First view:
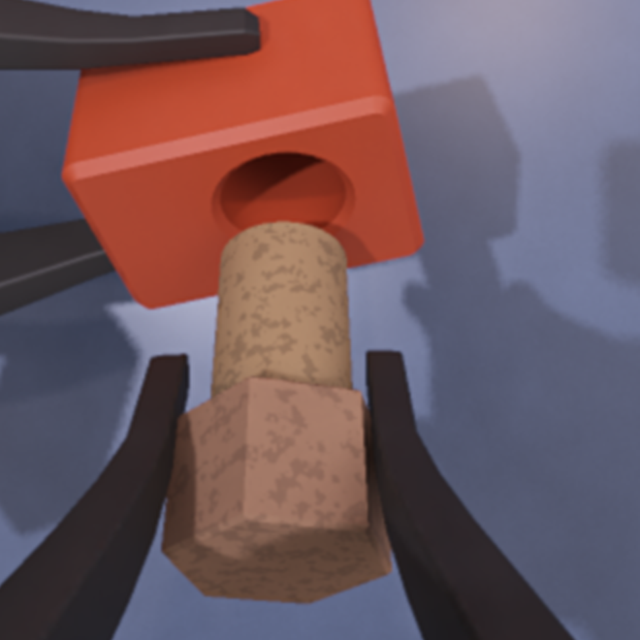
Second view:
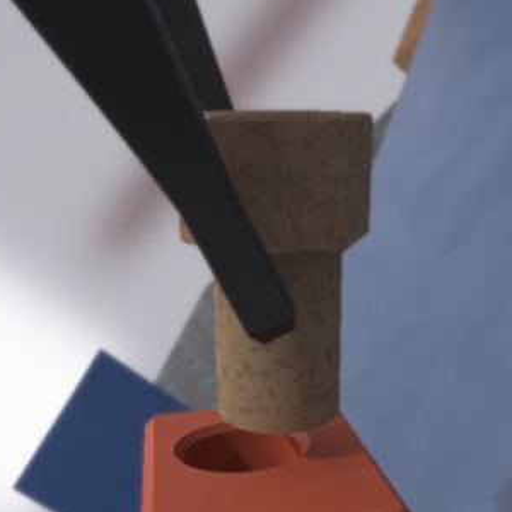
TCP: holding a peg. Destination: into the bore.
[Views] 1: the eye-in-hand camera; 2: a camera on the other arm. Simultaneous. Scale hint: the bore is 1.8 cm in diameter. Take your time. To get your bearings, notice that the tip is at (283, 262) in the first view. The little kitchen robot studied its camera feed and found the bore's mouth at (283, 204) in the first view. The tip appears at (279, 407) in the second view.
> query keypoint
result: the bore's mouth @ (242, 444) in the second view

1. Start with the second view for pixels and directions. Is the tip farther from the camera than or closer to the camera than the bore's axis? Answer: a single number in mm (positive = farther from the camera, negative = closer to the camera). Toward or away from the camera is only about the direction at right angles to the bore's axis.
-1.1

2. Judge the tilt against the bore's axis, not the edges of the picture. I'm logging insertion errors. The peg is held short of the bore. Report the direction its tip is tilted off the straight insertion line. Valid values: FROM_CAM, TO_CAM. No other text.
FROM_CAM

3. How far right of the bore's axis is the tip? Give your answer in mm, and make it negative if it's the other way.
5.7

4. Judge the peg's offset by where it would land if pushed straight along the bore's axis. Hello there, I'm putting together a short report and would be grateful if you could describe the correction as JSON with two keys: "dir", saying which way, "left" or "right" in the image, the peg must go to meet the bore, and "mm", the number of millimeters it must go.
{"dir": "left", "mm": 5.7}

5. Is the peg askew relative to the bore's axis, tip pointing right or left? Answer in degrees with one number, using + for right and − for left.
-2

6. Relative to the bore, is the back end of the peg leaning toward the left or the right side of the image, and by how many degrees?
Toward the right side, 2 degrees
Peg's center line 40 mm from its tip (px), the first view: (279, 555)
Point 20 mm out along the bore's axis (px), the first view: (293, 320)
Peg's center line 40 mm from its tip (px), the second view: (275, 121)
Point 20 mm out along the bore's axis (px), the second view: (234, 313)
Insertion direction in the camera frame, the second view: [0.03, 0.96, 0.29]
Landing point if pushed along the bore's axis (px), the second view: (280, 444)
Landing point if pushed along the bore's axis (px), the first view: (281, 232)
